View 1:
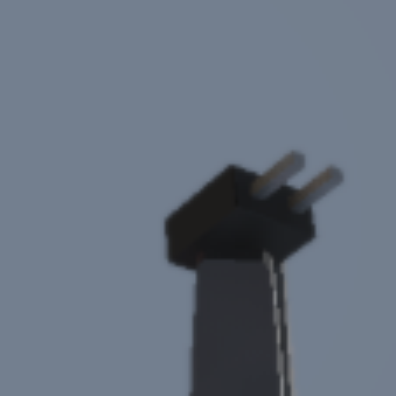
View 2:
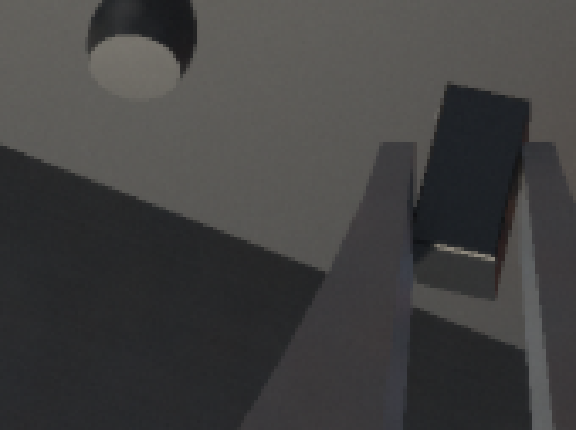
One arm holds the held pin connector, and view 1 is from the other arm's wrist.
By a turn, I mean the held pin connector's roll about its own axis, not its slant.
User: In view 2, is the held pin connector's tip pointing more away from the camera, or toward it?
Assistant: away
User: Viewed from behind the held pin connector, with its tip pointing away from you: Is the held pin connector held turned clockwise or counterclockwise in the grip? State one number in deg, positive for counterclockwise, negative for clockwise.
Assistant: -13
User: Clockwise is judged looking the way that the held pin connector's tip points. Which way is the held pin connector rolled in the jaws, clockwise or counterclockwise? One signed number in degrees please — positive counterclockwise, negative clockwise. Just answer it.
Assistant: -13
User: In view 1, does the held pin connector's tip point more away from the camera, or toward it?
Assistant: toward
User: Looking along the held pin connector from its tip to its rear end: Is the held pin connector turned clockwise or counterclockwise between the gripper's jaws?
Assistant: counterclockwise
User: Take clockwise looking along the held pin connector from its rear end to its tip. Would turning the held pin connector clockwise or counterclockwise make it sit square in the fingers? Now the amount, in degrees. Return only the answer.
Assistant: counterclockwise, 13°
